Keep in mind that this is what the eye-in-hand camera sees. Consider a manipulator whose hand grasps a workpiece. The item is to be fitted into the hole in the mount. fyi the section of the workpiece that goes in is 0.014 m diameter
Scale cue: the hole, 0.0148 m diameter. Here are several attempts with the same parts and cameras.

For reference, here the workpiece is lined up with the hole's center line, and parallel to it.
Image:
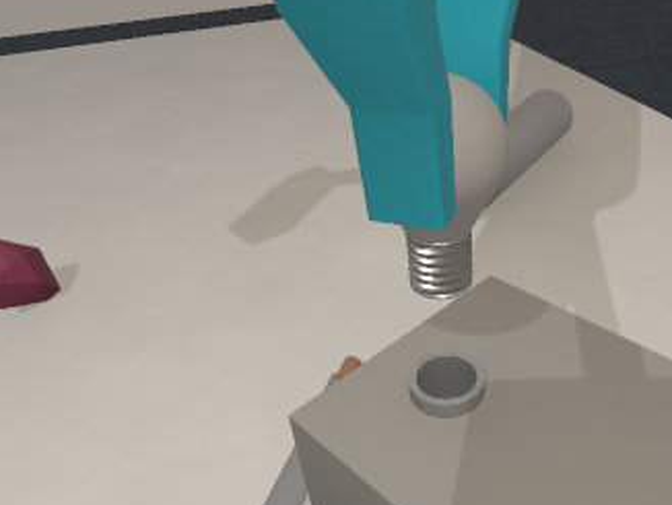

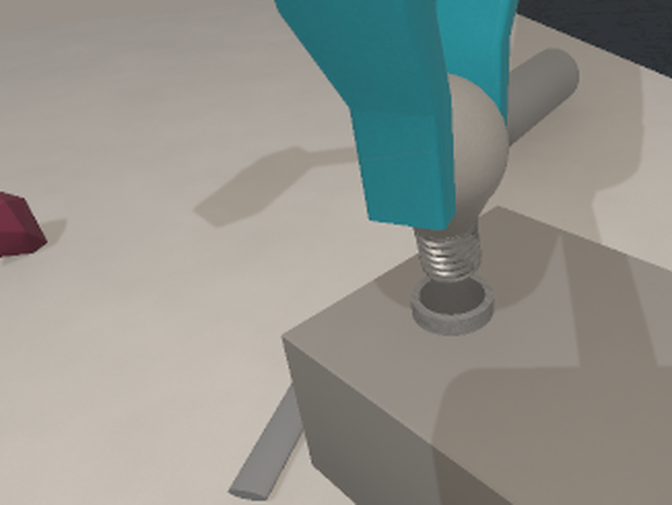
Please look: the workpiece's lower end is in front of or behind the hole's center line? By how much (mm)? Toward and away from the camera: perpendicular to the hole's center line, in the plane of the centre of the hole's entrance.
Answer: 4.7 mm behind
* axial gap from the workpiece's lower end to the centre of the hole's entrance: 5.6 mm

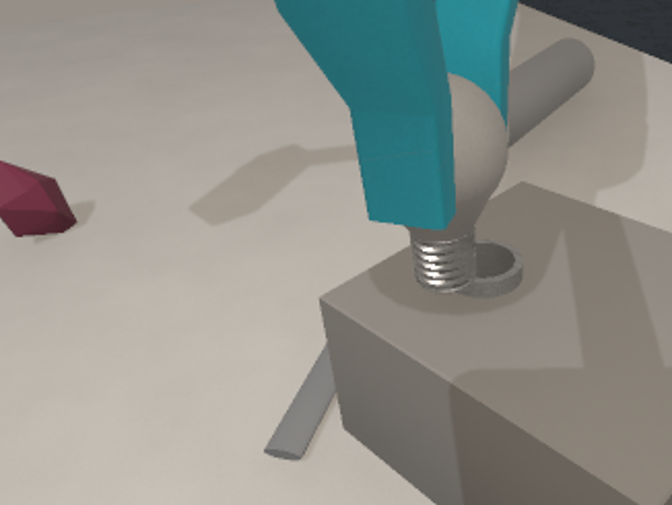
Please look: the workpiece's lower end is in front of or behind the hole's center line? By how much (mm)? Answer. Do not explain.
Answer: 8.6 mm in front
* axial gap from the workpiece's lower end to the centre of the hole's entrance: 1.9 mm

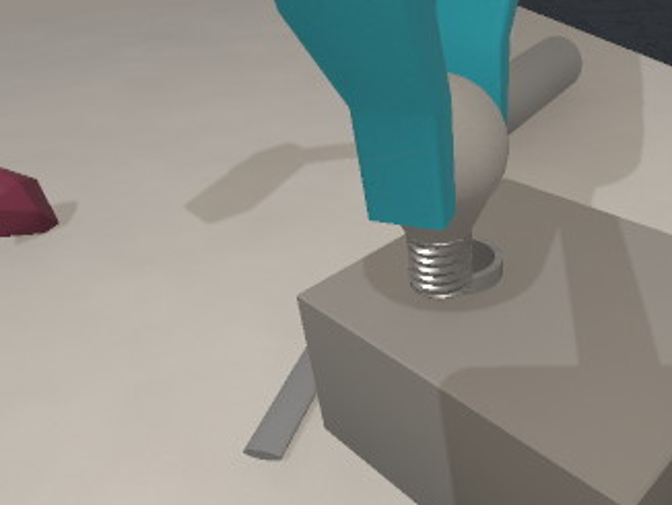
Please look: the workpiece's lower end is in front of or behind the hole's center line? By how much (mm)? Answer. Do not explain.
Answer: 10.1 mm in front
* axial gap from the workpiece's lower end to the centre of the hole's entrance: 0.2 mm

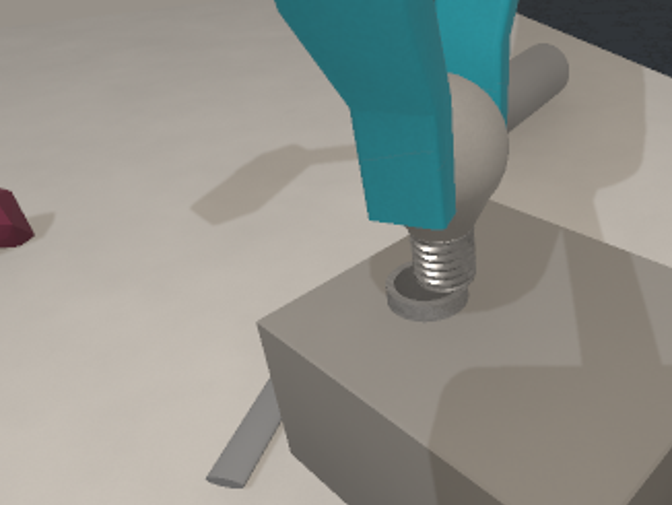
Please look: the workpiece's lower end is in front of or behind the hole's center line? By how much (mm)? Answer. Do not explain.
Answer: 1.3 mm in front
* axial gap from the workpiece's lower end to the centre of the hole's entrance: 2.5 mm

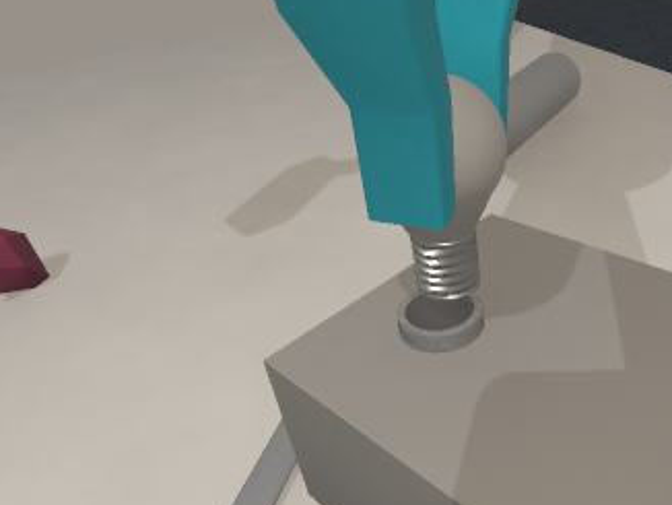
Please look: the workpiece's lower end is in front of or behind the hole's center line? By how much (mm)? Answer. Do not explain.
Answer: 4.5 mm behind
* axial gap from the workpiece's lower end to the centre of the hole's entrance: 3.2 mm

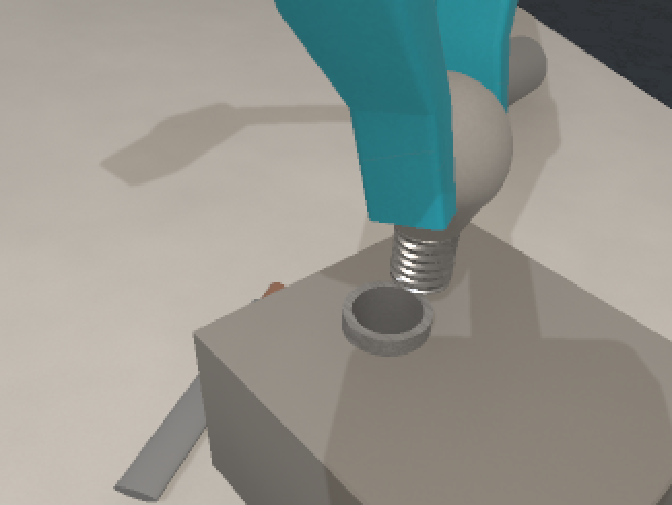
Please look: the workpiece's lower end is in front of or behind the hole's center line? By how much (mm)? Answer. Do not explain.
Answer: 10.4 mm behind
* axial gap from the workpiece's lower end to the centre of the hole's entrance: 1.5 mm

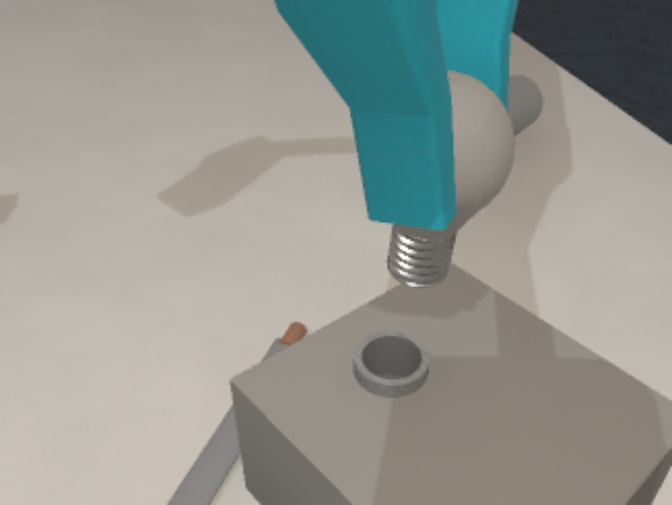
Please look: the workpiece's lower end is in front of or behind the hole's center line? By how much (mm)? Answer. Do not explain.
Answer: 1.1 mm behind
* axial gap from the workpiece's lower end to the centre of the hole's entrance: 26.9 mm
